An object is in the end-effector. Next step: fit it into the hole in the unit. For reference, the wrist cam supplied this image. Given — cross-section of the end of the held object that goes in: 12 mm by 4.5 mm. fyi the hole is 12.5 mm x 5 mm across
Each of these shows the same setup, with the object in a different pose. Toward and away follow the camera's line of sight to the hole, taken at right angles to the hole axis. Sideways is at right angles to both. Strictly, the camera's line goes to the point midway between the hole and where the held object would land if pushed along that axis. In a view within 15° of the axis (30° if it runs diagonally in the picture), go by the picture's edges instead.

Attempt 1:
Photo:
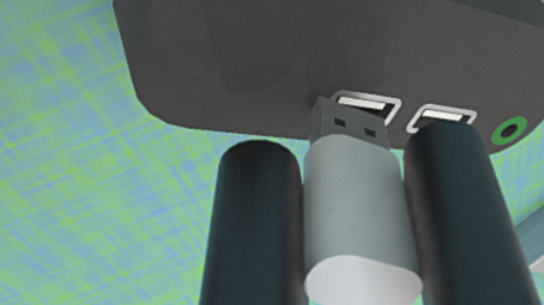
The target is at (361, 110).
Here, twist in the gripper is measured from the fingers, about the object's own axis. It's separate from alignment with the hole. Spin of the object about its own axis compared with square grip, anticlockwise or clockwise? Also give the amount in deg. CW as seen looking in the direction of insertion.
30° clockwise
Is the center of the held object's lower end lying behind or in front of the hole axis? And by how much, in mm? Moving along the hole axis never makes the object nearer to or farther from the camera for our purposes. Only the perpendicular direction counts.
3.7 mm in front
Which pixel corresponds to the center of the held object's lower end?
(346, 116)
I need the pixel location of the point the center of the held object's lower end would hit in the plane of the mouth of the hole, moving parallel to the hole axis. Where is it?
(340, 105)
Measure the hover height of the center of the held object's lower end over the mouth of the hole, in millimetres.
2.8

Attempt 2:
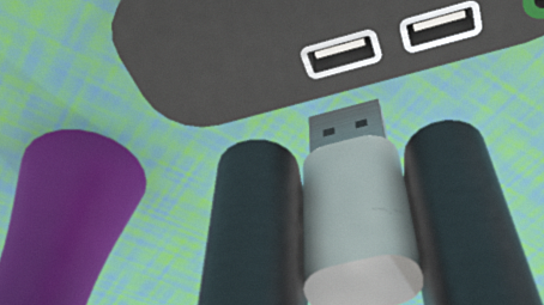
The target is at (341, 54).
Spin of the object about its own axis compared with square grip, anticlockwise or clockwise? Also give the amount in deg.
11° anticlockwise
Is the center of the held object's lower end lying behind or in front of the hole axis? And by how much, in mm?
0.2 mm in front
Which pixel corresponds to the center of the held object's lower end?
(346, 117)
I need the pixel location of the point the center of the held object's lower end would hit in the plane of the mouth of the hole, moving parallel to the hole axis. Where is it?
(340, 54)
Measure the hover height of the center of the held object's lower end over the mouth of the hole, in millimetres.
20.3

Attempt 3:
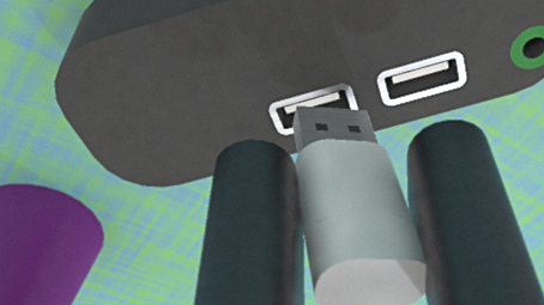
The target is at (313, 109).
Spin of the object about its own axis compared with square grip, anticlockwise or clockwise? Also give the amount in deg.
17° clockwise
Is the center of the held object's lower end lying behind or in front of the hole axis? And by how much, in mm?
1.6 mm in front
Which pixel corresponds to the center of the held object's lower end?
(329, 118)
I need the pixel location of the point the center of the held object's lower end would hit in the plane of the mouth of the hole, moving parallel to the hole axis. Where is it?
(327, 100)
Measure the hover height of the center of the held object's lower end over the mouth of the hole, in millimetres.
5.1

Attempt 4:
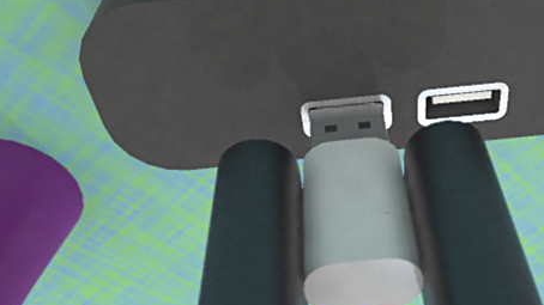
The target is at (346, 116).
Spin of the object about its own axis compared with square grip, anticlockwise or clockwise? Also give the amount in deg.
0°
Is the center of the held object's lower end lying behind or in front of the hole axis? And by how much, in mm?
0.0 mm
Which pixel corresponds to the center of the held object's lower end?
(346, 116)
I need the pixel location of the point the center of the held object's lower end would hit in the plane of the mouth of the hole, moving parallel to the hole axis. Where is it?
(346, 116)
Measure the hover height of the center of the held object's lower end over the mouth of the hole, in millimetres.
0.1

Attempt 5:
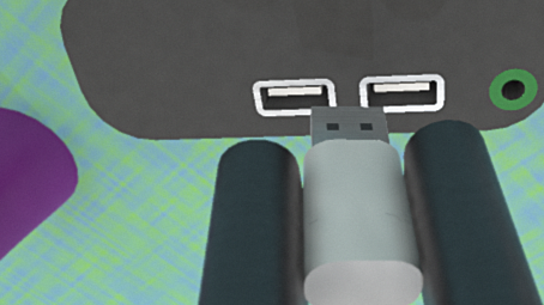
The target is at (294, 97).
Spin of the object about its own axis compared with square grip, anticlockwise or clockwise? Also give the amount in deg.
8° clockwise
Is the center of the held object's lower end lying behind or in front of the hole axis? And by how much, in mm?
4.1 mm in front
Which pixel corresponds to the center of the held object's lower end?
(346, 116)
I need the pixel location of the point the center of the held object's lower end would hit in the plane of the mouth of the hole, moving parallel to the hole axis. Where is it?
(350, 89)
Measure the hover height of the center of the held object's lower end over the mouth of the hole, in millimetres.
9.4

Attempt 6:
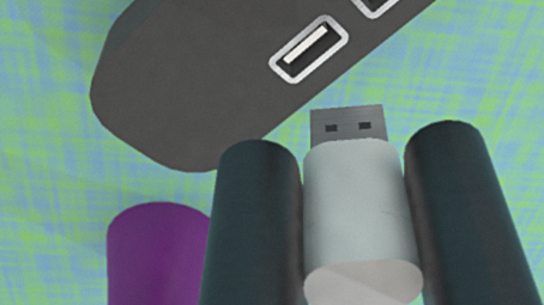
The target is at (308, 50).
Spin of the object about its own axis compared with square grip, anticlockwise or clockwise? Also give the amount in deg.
1° clockwise
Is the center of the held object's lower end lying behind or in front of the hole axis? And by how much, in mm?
3.9 mm behind
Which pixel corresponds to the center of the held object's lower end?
(346, 116)
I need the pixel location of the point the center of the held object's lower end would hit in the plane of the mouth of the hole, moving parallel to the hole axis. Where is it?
(337, 64)
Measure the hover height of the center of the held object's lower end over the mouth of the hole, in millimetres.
16.1
